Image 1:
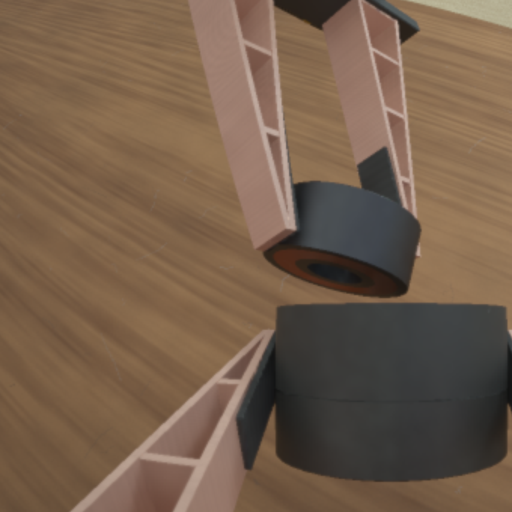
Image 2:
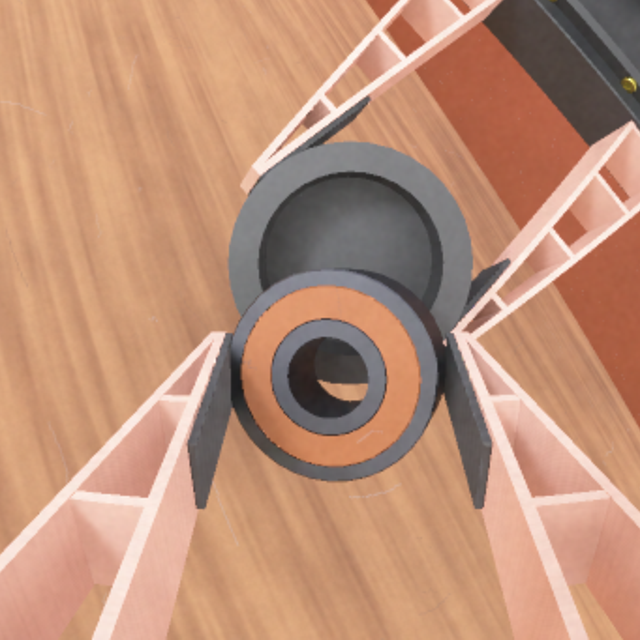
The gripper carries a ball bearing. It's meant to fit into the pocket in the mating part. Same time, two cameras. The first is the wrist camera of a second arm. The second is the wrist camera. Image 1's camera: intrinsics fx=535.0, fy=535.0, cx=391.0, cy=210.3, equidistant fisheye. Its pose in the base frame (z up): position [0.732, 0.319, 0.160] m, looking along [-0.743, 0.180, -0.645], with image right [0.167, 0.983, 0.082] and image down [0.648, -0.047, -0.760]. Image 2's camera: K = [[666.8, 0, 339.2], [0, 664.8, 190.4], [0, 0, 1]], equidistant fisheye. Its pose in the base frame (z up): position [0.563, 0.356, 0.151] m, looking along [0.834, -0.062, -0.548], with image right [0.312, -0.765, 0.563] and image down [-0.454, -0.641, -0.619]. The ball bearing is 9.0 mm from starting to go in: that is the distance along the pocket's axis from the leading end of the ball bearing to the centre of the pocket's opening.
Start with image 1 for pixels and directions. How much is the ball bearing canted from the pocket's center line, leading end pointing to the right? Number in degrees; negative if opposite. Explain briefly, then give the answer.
Leading end at [334, 274]
10 mm back along its center line: [345, 234]
If it were straight, that would be at [335, 232]
The difference has a component of 9.5 px to the right
At about 4.19 px/mm, that's 9.5 / 4.19 = 2.3 mm
Its rear end leans asin(2.3 / 10) = 13° that way, so its leading end points to the left
=> -13
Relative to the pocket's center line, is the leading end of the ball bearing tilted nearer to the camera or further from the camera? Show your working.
Leading end at [334, 274]
10 mm back along its center line: [345, 234]
If it were straight, that would be at [335, 232]
The difference has a component of 1.2 px further from the camera
At about 0.83 px/mm, that's 1.2 / 0.83 = 1.4 mm
Its rear end leans asin(1.4 / 10) = 8° that way, so its leading end points nearer to the camera
=> nearer
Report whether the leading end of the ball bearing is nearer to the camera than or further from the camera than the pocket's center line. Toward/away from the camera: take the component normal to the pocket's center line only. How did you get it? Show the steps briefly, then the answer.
Leading end at [334, 274], pocket at [391, 310]
Gap along the axis ≈ 9.0 mm
Pushed straight in, it lands at [334, 312]
Its miss has a component of 2.8 px further from the camera
Scale that way ≈ 0.22 px/mm
Offset = 2.8 / 0.22 = 12.7 mm
=> further
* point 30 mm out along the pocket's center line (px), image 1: [391, 172]
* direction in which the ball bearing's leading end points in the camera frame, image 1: [-0.22, 0.90, -0.38]
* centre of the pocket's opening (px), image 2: [351, 264]
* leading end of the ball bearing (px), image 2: [349, 365]
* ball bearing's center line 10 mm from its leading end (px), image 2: [335, 373]
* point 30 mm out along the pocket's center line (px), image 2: [357, 275]
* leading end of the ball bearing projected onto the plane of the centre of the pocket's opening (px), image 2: [348, 355]
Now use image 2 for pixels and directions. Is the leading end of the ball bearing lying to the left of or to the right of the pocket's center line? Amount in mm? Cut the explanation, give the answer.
0.5 mm left
